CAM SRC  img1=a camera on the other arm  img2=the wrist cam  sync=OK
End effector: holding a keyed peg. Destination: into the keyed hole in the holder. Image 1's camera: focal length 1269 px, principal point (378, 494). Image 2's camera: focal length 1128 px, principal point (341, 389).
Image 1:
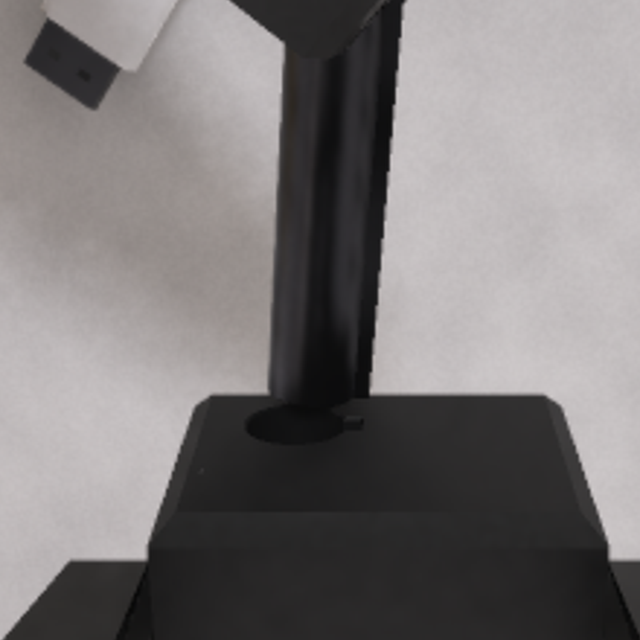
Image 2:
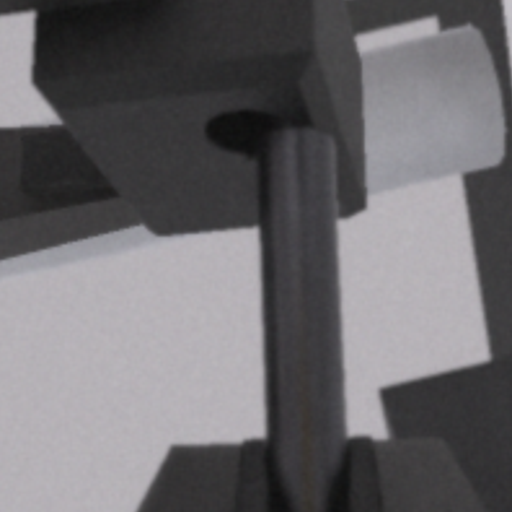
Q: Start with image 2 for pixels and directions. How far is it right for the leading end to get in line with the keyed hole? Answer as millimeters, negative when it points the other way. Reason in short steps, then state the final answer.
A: Leading end at (295, 143), keyed hole at (247, 132)
Gap along the axis ≈ 1.2 mm
Pushed straight in, it lands at (294, 133)
Its miss has a component of 47.5 px right
Scale that way ≈ 9.6 px/mm
Offset = 47.5 / 9.6 = 4.9 mm
Final answer: -4.9
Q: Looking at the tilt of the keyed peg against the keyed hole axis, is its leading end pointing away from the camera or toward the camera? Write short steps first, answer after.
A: Leading end at (295, 143)
30 mm back along its center line: (306, 428)
If it were straight, that would be at (300, 422)
The difference has a component of 6.3 px away from the camera
At about 2.6 px/mm, that's 6.3 / 2.6 = 2.4 mm
Its back end leans asin(2.4 / 30) = 5° that way, so its leading end points toward the camera
Final answer: Toward
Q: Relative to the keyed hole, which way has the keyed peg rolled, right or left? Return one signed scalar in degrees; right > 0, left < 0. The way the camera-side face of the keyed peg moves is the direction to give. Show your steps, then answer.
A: Across its leading end, its midline runs from (257, 147) to (332, 138)
Matched to the keyed hole, that would run from (257, 147) to (333, 139)
So it's rolled about 2° left
Final answer: -2
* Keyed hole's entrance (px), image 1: (296, 423)
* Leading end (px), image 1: (311, 391)
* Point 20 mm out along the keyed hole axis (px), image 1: (289, 200)
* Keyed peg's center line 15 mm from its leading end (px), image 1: (321, 231)
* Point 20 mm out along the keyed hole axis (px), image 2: (248, 314)
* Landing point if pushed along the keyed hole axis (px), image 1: (311, 403)
